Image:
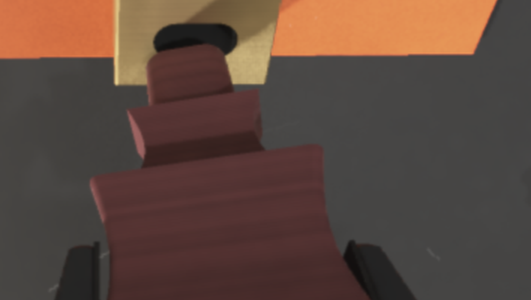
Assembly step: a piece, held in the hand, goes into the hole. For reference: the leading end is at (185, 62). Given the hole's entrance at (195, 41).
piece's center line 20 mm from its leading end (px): (202, 160)
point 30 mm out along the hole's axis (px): (229, 199)
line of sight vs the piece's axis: 40.7°
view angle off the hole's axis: 39.9°
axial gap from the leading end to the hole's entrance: 2.0 mm
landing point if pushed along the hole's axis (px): (183, 54)
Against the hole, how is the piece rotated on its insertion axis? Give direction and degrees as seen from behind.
Anticlockwise 11.8°
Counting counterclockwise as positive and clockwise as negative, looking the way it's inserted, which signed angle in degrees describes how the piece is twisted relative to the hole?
11.8°
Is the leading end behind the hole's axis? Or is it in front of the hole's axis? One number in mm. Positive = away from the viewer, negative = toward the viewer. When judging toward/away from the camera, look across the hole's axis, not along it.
2.2
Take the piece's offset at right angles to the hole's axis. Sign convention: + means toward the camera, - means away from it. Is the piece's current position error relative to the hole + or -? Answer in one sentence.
The error is -.
